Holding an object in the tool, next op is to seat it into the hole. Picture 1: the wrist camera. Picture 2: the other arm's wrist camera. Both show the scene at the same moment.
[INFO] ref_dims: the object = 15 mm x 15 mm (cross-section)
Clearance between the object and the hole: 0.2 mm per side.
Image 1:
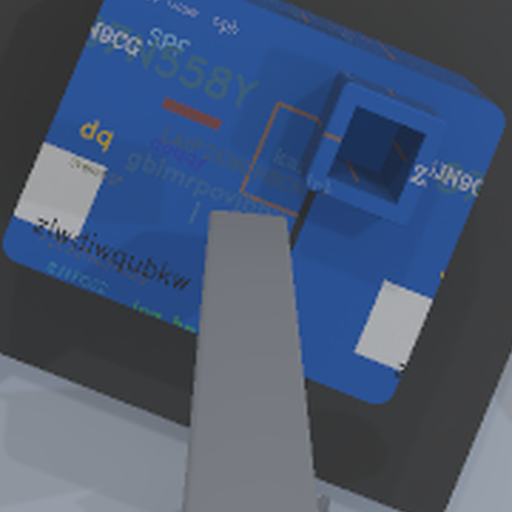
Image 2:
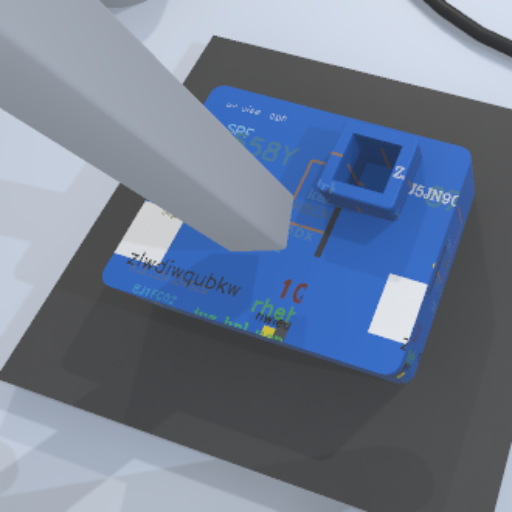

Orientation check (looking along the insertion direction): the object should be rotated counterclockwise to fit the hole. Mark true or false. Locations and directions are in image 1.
False
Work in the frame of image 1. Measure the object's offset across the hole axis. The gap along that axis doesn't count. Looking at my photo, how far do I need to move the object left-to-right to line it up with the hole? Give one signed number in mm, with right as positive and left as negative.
+30.4 mm
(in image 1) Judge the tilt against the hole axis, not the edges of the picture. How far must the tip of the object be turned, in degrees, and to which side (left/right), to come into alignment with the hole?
3 degrees, left
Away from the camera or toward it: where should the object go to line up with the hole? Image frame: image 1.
Toward it
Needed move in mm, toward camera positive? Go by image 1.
7.7 mm
